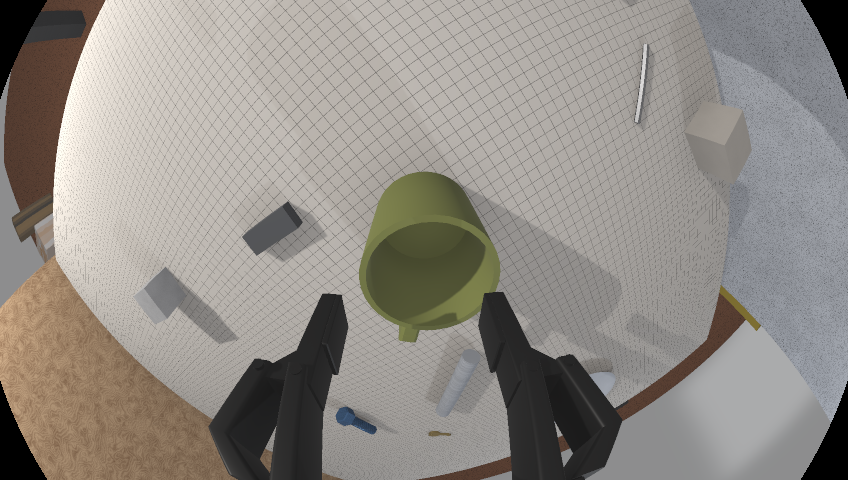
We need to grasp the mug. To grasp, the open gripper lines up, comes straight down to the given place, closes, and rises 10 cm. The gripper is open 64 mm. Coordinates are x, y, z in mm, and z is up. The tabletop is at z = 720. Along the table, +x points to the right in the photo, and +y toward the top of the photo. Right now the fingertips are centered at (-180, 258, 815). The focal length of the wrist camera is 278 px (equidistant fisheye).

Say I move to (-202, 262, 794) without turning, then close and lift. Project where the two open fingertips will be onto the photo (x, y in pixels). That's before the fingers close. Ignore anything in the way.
(312, 277) and (431, 277)

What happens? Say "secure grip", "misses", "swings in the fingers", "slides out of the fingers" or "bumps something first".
secure grip

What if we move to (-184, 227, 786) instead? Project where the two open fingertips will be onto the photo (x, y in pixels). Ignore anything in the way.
(355, 315) and (458, 314)

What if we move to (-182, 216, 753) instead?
(366, 296) and (453, 295)

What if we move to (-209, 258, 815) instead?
(290, 309) and (419, 312)
